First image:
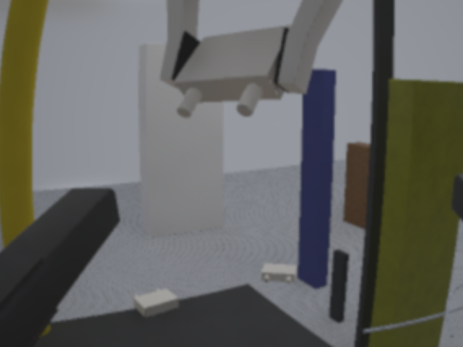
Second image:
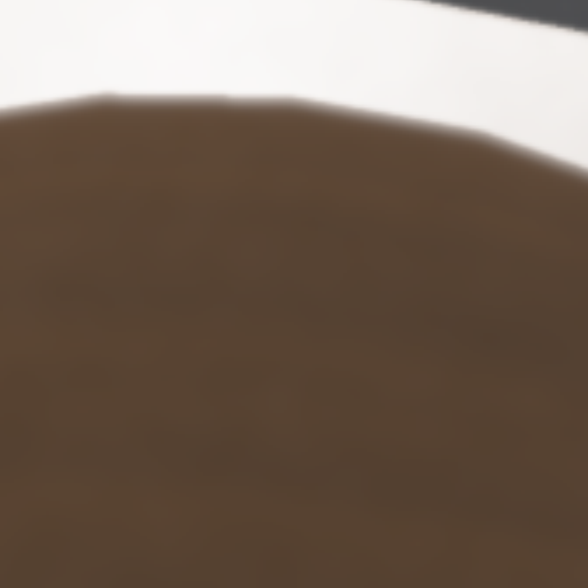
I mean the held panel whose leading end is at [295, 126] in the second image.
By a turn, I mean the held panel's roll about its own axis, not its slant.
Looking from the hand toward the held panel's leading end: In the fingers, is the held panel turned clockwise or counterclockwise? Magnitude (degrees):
6 degrees clockwise
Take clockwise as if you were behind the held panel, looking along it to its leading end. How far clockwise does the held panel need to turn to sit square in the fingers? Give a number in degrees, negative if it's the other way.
-6
